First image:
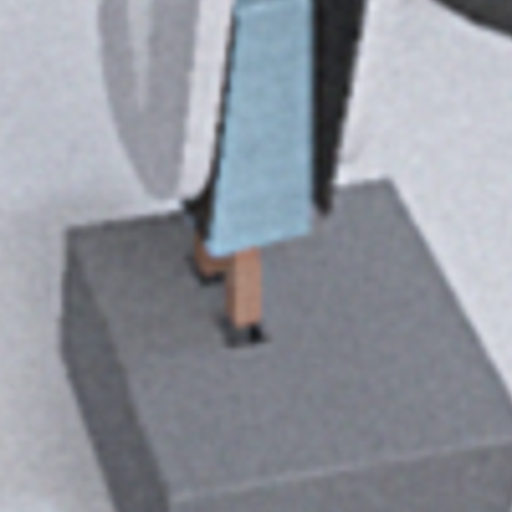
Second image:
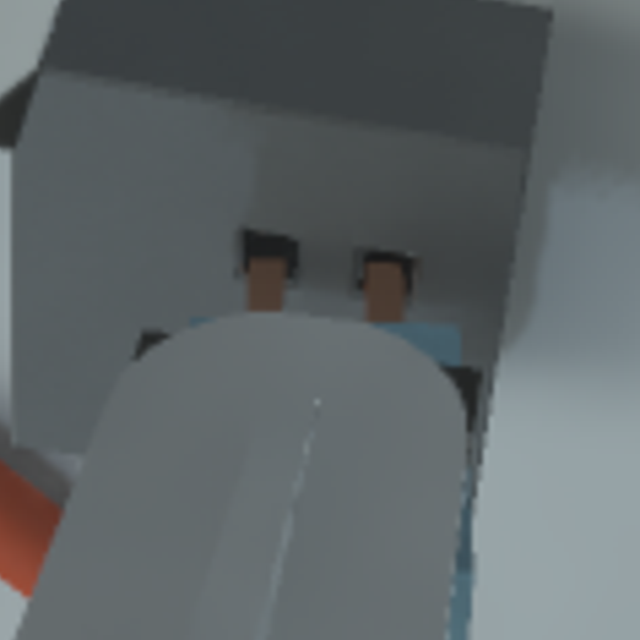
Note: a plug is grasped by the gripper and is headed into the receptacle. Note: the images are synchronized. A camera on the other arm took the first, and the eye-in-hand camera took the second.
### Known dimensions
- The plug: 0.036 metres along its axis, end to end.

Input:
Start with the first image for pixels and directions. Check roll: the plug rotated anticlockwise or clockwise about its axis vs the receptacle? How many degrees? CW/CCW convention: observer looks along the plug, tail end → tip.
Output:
3° anticlockwise

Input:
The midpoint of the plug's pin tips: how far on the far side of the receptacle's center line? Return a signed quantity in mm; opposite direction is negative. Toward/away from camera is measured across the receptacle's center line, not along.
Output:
0.0

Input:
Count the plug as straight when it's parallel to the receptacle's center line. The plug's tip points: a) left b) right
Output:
b

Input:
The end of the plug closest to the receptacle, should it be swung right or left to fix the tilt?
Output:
It should be swung left.

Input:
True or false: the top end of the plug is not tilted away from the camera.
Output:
False

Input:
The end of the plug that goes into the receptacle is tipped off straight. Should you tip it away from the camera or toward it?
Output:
away
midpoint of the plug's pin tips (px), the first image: (226,289)
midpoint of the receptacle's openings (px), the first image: (226,296)
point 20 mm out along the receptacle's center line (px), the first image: (247,138)
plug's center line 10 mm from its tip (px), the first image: (224,204)
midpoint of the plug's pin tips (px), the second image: (325,276)
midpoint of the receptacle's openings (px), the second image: (327,268)
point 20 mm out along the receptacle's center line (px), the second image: (279,461)
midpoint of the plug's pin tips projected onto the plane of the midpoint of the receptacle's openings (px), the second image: (327,267)
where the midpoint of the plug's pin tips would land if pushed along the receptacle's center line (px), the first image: (226,296)

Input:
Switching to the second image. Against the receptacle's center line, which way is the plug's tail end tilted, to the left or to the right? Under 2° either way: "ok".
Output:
right

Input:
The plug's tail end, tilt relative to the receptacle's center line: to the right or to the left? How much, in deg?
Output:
8° right
